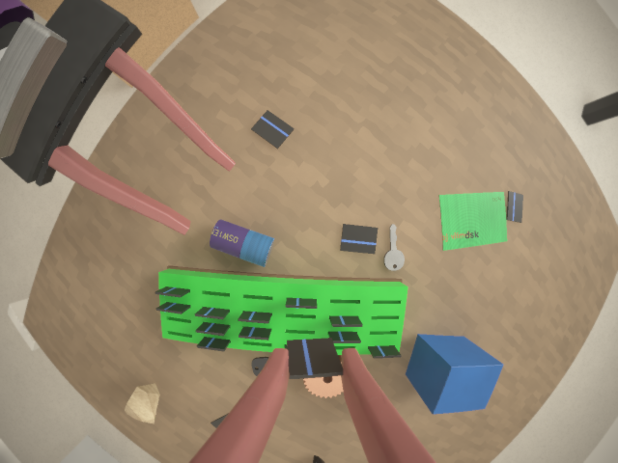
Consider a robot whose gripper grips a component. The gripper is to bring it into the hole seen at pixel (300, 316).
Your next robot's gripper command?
Tilt the component's tail end 4.8 deg left and 6.5 deg toward the camera, pivoting on its leading end. Twist it 3.5 deg clockwise, as seen from its tail end. Move the component 5.4 mm left and 13.9 mm away from the camera. Then slide it straight in.
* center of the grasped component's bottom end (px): [309, 340]
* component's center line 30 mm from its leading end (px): [316, 373]
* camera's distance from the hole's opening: 23.3 cm
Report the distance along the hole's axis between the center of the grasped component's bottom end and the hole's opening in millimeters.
Unclear at this size: roughly 72 to 96 mm. A closer look would help.
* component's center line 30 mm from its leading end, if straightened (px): [310, 367]
